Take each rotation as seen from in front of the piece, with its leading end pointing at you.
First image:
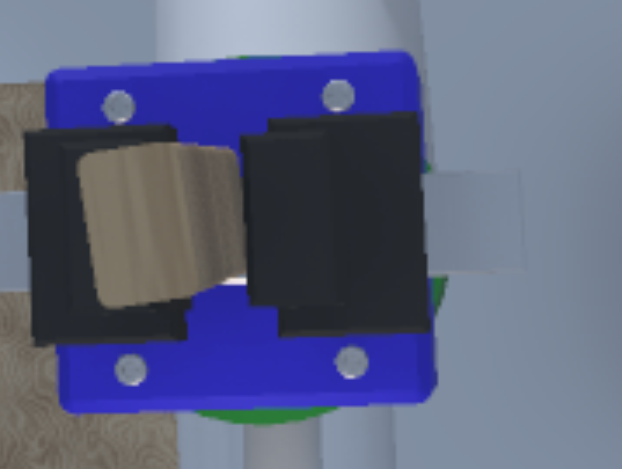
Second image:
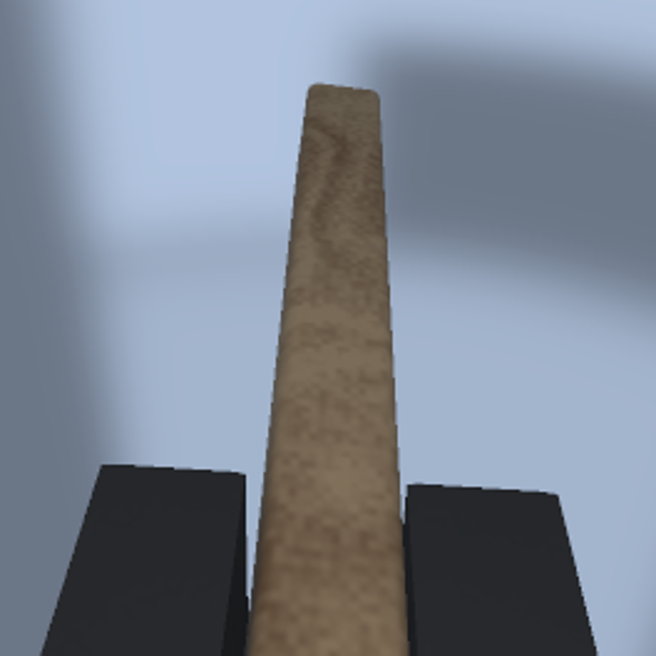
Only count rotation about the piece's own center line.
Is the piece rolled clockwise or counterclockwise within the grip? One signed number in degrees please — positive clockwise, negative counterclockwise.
-6
